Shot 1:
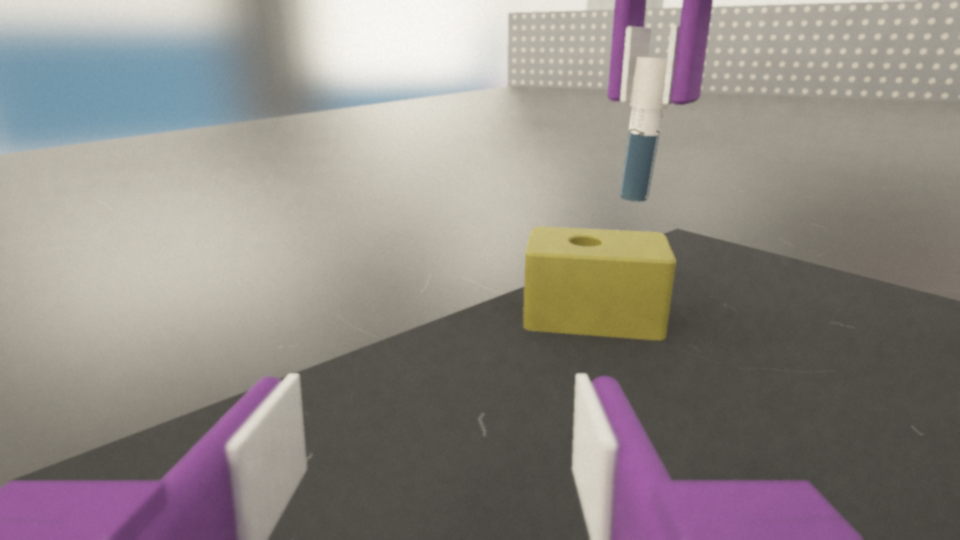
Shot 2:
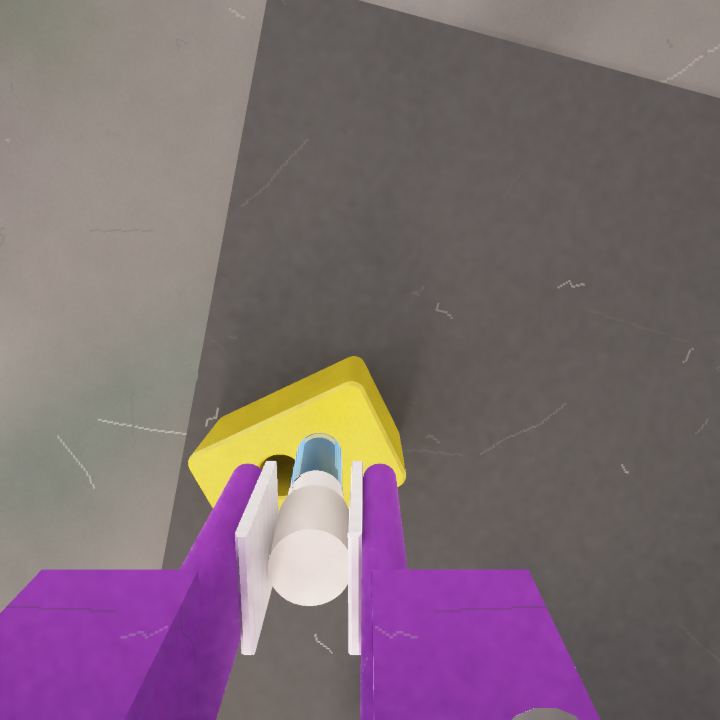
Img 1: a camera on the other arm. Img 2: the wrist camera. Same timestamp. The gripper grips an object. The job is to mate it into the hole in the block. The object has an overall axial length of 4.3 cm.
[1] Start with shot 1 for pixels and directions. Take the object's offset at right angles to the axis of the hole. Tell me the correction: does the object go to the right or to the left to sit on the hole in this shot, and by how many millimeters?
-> To the left, 14 millimeters
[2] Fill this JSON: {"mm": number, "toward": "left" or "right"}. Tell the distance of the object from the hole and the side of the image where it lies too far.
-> {"mm": 14, "toward": "right"}
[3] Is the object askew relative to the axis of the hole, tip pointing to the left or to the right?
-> Left
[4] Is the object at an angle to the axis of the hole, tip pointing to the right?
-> No
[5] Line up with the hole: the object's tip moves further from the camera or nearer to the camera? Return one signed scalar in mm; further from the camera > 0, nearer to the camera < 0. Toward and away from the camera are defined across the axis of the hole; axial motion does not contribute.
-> -7
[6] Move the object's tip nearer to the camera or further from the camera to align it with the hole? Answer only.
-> Nearer
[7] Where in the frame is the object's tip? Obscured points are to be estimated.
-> [633, 198]
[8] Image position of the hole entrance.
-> [585, 240]
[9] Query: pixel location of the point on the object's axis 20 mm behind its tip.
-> [643, 135]
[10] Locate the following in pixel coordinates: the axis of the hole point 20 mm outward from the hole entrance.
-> [589, 180]
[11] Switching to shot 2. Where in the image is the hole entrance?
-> [280, 476]
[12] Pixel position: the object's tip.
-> [319, 452]
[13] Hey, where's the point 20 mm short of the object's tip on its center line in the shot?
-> [316, 494]
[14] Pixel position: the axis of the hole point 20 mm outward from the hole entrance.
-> [265, 519]
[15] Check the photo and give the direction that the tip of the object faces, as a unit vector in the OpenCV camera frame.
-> [-0.05, -0.19, 0.98]
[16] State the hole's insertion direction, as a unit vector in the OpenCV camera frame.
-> [0.00, -0.22, 0.98]
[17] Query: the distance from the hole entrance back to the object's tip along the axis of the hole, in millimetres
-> 13 mm
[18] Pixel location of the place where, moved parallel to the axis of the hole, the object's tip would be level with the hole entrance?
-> [324, 430]
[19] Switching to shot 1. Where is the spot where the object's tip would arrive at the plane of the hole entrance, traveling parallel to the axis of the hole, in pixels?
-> [629, 237]
